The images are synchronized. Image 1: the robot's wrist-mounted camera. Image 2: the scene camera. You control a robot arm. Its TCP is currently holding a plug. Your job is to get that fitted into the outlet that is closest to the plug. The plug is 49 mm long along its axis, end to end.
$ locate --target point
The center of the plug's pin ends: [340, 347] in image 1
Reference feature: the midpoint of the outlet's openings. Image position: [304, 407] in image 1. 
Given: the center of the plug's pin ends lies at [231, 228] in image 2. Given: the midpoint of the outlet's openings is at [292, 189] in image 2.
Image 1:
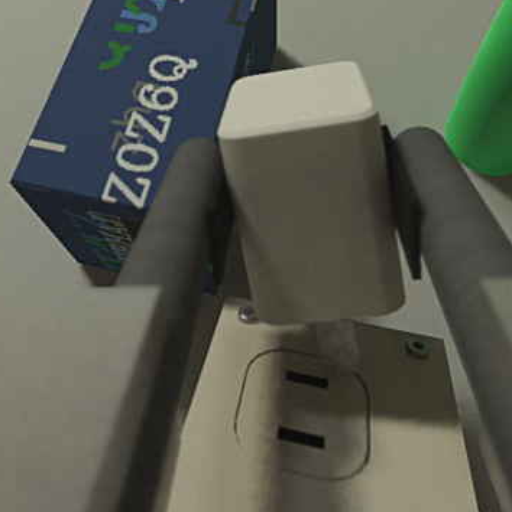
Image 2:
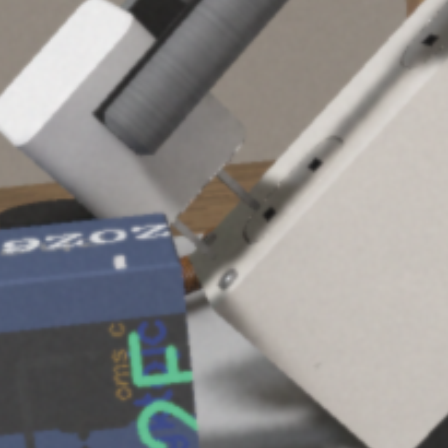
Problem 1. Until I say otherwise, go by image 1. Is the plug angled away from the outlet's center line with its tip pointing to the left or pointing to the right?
Right
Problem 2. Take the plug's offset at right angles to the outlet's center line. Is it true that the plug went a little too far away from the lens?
Yes
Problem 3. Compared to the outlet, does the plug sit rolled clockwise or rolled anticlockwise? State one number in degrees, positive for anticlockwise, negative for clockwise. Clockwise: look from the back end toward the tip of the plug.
6
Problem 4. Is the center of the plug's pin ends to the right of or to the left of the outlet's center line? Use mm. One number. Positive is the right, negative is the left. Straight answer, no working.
4.4
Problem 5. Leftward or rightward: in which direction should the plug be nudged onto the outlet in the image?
Leftward
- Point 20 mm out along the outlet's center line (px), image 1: [319, 301]
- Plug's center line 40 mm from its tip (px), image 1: [304, 144]
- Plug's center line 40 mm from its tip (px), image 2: [91, 99]
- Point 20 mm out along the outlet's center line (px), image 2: [215, 119]
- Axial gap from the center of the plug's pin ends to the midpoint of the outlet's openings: 2.2 mm
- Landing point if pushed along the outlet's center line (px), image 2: [239, 236]
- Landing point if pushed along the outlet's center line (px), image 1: [338, 357]
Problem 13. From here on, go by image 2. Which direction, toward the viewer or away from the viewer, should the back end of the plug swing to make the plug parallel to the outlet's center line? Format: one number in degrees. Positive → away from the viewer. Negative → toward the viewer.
16
